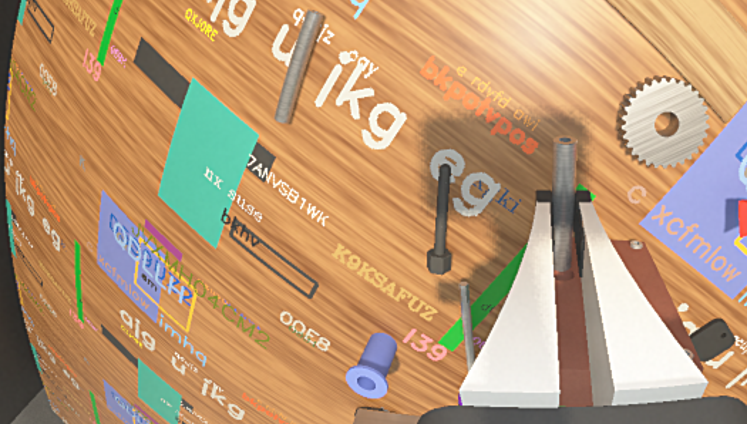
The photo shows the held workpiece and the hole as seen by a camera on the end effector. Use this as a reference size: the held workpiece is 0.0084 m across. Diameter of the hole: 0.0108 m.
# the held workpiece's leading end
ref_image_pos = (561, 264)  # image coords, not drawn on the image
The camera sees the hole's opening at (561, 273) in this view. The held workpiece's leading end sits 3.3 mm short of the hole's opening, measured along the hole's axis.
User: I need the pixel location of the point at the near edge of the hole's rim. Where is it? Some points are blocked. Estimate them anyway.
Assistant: (560, 280)
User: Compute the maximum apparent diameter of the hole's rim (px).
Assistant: 27
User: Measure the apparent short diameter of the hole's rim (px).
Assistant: 14
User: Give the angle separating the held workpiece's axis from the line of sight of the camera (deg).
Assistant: 51
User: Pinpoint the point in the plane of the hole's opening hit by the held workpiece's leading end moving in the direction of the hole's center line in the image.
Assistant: (560, 271)
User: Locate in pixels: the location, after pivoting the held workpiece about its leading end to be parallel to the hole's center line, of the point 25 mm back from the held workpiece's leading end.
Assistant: (568, 208)
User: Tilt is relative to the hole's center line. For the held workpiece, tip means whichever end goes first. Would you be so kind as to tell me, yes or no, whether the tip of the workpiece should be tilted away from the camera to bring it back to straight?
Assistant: No
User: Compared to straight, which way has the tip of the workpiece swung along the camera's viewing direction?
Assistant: Away from the camera
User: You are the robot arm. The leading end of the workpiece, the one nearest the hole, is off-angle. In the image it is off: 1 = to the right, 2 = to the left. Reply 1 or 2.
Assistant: 1
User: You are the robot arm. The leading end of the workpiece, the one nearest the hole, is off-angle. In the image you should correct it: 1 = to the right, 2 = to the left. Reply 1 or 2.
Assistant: 2
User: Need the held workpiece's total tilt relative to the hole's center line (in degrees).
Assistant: 10
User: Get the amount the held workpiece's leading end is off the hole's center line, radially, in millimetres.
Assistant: 1.5
